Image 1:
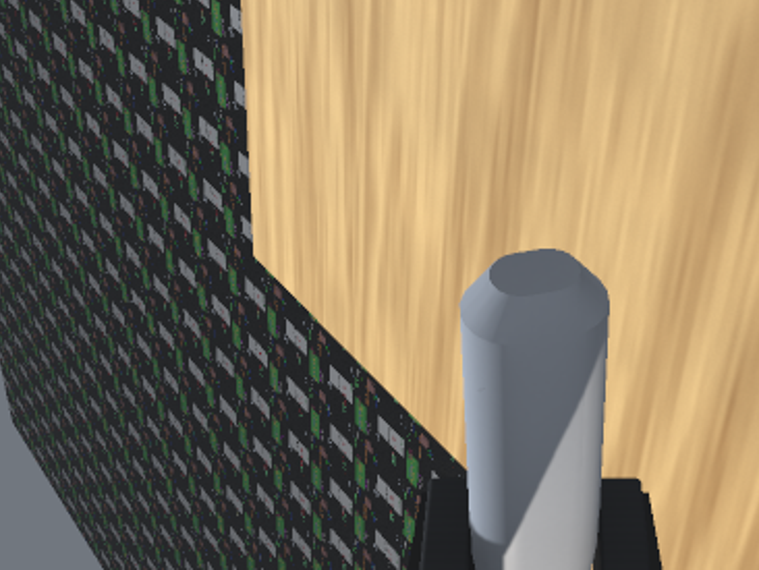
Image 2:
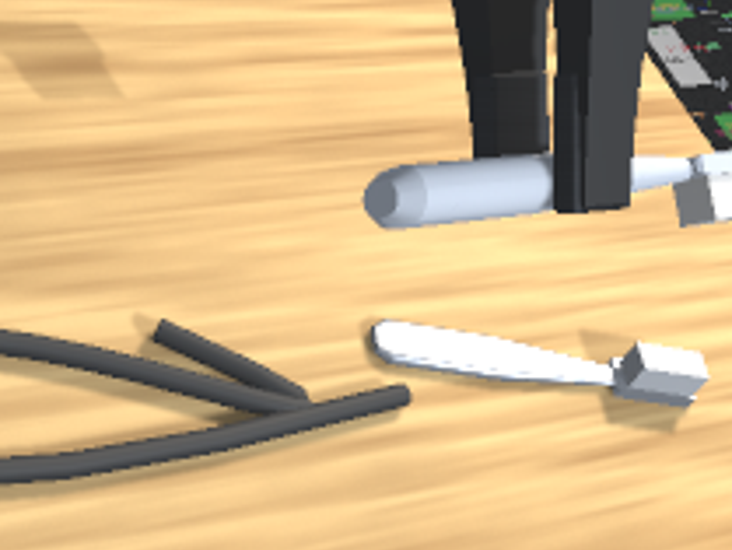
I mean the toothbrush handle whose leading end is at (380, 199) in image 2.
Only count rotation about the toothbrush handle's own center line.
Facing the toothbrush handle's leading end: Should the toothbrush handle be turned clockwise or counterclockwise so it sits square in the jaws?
Clockwise
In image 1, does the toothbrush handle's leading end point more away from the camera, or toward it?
Toward
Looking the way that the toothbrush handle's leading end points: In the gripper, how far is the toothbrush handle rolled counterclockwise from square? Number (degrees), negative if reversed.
-14
